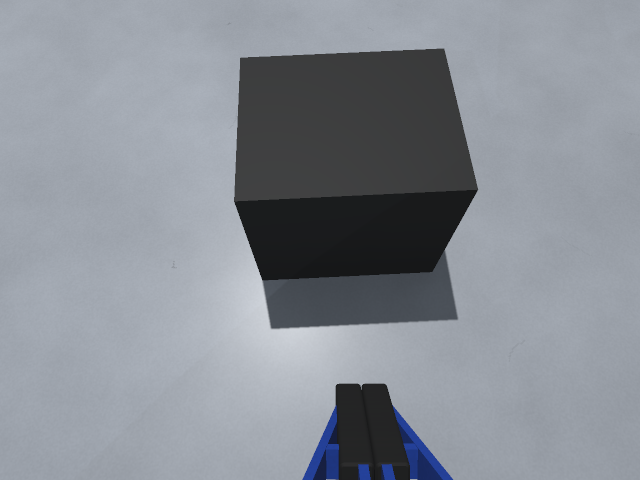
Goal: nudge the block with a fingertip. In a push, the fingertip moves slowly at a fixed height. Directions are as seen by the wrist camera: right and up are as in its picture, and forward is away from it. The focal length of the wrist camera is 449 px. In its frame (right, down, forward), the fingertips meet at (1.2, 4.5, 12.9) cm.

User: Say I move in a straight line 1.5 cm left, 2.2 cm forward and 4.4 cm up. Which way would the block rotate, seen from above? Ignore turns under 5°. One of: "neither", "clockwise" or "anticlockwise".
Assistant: clockwise

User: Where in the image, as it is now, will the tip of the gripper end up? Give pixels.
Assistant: (310, 244)

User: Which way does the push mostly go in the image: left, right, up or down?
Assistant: up

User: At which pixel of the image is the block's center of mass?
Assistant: (345, 174)

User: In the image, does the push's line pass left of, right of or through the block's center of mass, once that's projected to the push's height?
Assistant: Left of it

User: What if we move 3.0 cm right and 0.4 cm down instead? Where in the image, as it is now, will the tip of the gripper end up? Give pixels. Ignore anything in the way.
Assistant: (465, 411)
